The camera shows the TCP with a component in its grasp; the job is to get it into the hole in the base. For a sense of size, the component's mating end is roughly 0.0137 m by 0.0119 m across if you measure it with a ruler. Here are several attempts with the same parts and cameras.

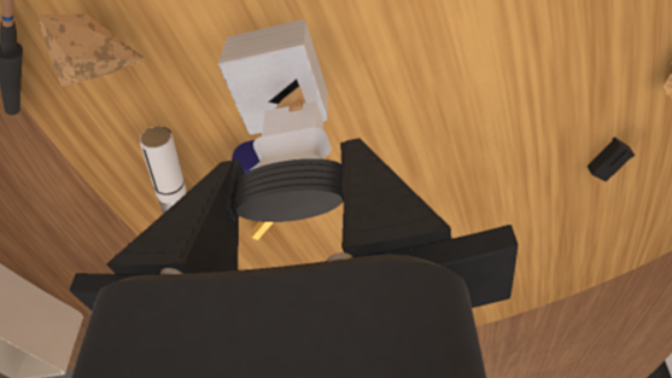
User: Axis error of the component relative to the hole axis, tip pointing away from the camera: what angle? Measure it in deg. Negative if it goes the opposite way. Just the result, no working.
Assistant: 0

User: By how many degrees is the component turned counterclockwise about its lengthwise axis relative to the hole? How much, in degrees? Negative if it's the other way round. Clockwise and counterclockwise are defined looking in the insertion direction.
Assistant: 0

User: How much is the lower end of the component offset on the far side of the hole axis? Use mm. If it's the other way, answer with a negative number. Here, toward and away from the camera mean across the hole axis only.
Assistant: -0.4

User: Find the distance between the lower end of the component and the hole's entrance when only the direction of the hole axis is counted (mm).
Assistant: 0.2 mm

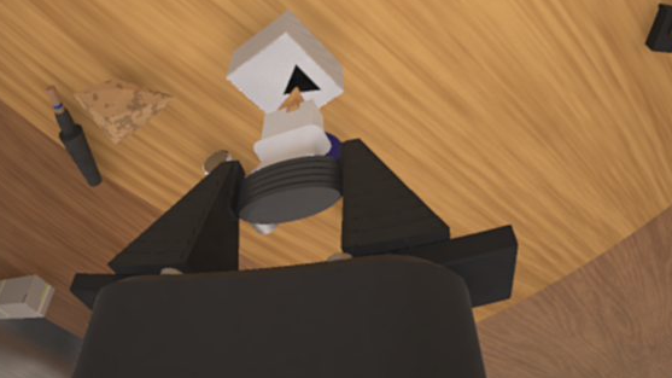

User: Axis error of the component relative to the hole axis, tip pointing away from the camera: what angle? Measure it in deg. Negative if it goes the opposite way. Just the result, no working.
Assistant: 0

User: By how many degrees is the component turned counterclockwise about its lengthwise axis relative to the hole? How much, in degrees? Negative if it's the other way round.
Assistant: -16

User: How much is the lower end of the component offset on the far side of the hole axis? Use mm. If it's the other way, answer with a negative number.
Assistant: -1.4

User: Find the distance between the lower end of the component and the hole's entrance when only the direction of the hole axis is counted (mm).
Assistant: 10.6 mm

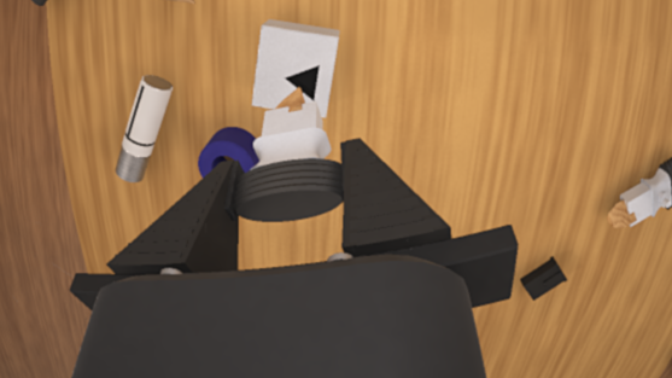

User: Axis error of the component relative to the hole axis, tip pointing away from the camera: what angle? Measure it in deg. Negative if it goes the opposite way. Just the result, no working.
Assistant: -18

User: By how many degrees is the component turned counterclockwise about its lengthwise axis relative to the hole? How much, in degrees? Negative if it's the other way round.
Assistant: 22

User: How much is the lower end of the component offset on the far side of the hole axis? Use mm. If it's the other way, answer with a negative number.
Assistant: 0.9

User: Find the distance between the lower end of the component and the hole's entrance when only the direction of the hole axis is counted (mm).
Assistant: 19.6 mm

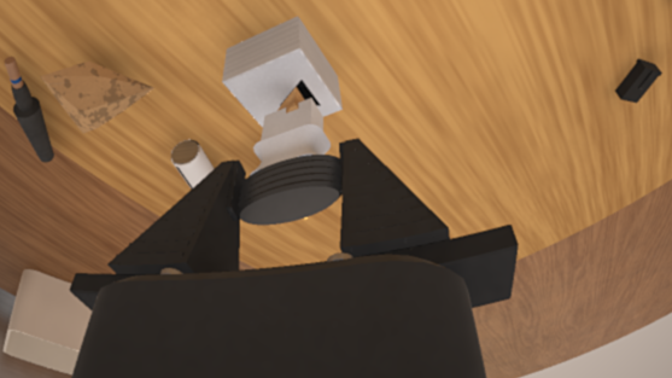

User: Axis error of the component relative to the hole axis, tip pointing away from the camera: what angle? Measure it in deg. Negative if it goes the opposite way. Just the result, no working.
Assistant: 8

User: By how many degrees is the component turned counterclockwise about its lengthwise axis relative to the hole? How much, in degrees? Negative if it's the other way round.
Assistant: -1

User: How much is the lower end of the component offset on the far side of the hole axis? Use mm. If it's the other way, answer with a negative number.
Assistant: -0.6

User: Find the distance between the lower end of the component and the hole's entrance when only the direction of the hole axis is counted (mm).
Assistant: 0.8 mm

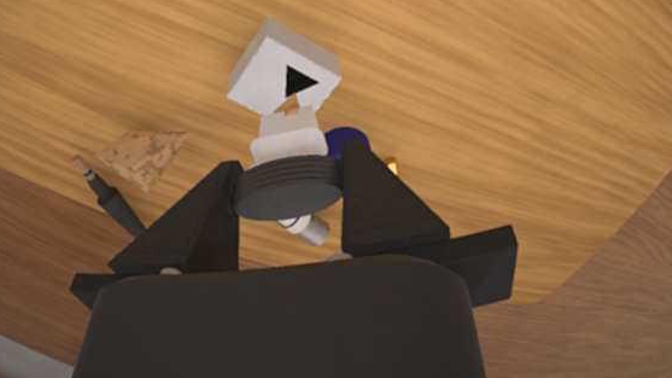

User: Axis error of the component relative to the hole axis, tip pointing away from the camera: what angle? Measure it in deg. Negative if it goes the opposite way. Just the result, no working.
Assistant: 1

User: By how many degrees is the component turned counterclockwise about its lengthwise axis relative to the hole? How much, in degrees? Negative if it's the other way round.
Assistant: -41

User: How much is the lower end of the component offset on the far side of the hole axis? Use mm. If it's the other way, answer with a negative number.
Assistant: 1.6

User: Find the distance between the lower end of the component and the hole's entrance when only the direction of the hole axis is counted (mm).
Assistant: 12.1 mm
